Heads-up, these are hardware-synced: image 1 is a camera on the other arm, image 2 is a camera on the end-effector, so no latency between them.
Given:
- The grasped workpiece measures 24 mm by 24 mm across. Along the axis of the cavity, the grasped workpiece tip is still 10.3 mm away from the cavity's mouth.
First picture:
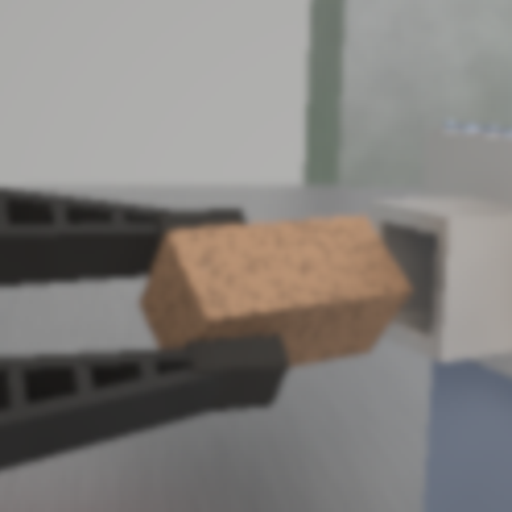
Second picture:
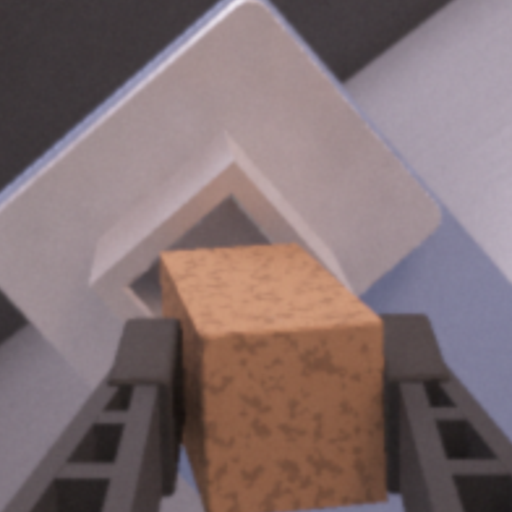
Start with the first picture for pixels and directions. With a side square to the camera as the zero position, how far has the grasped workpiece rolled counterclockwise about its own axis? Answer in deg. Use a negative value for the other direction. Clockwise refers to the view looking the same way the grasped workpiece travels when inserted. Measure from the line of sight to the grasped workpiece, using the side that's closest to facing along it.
35.8
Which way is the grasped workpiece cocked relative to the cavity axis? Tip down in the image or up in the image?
up
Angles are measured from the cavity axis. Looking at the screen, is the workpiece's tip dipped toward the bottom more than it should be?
No
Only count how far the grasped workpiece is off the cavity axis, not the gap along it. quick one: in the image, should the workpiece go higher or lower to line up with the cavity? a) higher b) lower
a
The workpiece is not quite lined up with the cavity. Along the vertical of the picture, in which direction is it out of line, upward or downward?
Downward
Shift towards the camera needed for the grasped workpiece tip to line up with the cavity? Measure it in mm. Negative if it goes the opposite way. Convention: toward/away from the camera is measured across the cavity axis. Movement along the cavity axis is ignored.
0
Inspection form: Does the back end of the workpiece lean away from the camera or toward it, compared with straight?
The back end leans 6.6° toward the camera.
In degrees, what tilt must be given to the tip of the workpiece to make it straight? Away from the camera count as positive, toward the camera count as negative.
-6.6°
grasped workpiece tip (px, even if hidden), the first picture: [368, 284]
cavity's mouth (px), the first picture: [403, 277]
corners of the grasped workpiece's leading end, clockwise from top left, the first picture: [366, 217], [412, 290], [370, 350], [329, 279]
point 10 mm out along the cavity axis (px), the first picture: [370, 280]
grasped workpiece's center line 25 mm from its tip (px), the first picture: [283, 295]
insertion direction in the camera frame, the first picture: [0.84, -0.08, 0.54]
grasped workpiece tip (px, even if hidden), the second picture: [231, 315]
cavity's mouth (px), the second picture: [224, 293]
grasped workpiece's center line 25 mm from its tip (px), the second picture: [256, 356]
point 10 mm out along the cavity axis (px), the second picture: [227, 310]
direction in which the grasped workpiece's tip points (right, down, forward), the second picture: [-0.14, -0.02, 0.99]
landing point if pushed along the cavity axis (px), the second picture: [227, 297]
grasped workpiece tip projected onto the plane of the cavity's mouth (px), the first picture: [403, 281]
